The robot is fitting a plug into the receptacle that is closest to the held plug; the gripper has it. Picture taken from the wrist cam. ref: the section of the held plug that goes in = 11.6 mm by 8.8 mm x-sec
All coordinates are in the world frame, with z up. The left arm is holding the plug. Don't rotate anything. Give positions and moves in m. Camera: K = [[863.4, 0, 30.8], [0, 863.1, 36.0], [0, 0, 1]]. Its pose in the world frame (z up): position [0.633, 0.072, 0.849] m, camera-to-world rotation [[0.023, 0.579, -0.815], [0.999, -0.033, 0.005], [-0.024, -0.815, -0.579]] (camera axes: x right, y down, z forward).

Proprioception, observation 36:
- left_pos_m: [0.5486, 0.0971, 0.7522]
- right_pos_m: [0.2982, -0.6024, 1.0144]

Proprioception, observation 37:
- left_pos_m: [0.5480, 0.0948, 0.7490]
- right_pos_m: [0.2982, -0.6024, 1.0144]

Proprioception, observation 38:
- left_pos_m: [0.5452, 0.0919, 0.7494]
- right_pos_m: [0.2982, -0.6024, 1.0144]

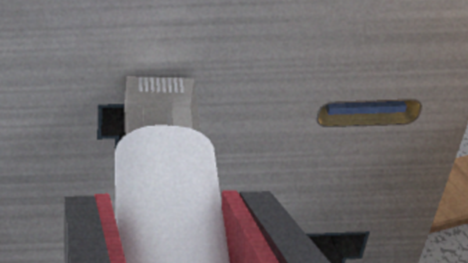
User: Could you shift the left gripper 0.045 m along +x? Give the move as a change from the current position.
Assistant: [0.0450, 0.0000, 0.0000]
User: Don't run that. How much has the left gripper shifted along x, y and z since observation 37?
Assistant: [-0.0028, -0.0029, 0.0004]
